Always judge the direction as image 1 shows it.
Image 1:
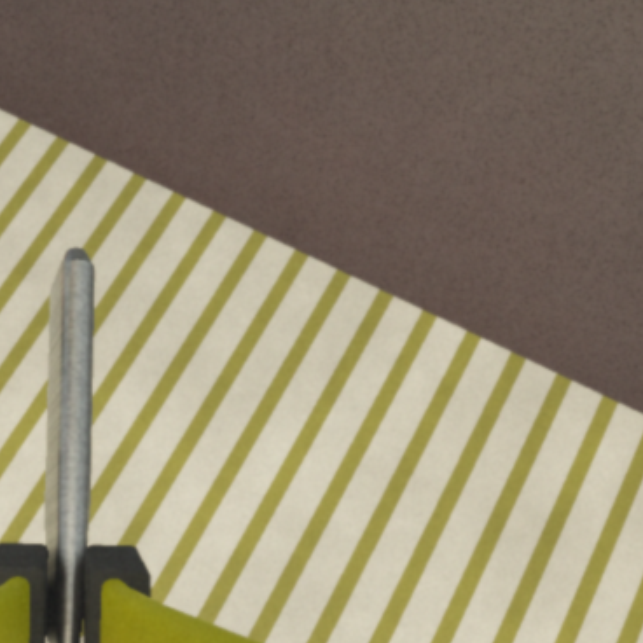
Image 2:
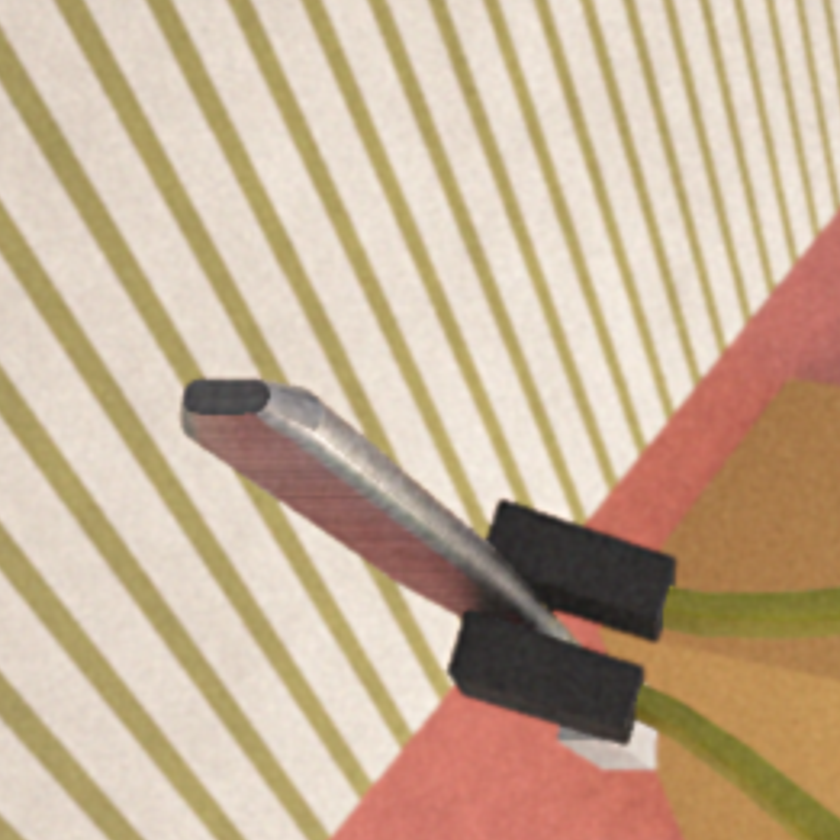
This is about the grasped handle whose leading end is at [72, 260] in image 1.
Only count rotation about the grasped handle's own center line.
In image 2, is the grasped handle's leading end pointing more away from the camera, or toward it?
toward
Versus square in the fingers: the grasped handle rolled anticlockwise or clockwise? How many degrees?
clockwise, 14 degrees
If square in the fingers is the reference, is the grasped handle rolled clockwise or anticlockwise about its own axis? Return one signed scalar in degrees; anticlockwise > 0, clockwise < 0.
-14
